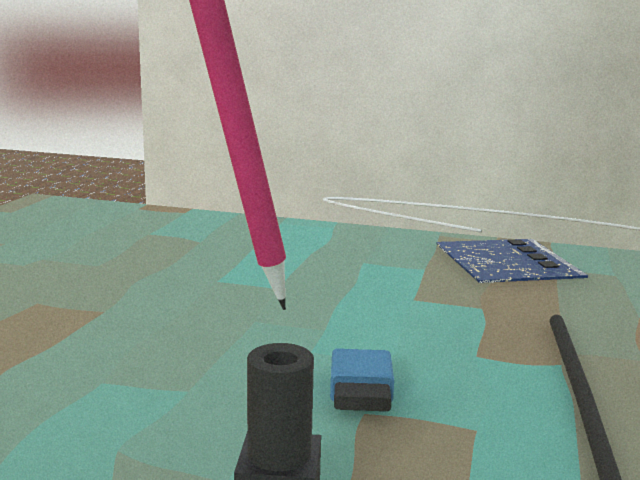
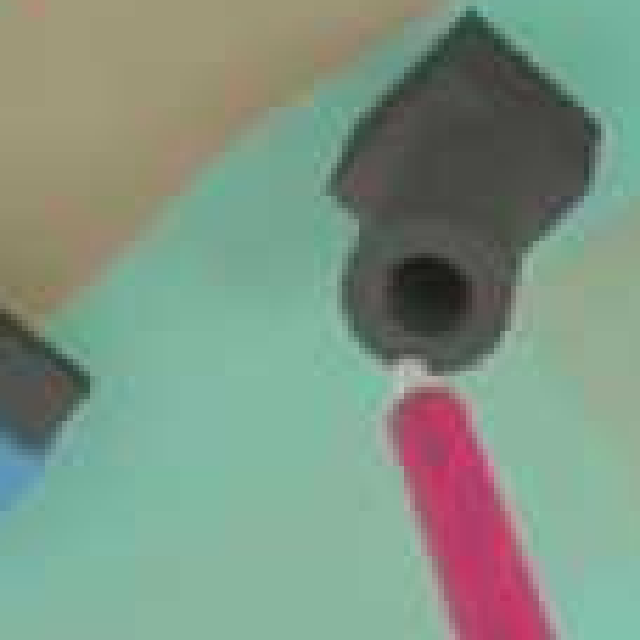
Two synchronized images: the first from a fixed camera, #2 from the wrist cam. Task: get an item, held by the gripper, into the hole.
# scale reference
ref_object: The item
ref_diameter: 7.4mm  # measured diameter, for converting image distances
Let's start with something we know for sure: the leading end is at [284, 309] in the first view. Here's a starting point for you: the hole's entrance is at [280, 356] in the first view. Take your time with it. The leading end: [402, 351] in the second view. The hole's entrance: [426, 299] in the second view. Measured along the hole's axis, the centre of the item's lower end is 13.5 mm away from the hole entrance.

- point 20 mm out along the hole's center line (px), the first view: [281, 285]
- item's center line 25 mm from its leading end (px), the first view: [263, 225]
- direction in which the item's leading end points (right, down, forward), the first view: [0.19, 0.87, 0.46]
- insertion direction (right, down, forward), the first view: [-0.02, 0.96, 0.29]
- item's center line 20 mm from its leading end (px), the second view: [435, 444]
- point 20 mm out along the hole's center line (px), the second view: [400, 387]
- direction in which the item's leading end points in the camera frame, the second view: [-0.27, -0.36, 0.89]
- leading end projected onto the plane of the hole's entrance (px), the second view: [420, 294]
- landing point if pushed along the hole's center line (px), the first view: [283, 356]
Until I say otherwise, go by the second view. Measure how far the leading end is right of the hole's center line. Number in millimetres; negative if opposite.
-1
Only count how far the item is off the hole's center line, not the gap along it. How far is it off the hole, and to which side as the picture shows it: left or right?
1 mm to the left
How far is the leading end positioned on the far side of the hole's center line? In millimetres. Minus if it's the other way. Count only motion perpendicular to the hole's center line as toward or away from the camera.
0
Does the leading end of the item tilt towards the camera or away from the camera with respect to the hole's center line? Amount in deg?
away, 5°
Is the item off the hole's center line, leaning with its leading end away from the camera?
yes
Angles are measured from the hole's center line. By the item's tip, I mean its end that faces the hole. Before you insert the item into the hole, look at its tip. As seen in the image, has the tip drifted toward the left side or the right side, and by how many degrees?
The left side, 15 degrees
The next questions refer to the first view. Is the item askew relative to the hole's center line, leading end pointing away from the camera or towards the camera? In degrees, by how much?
away, 10°
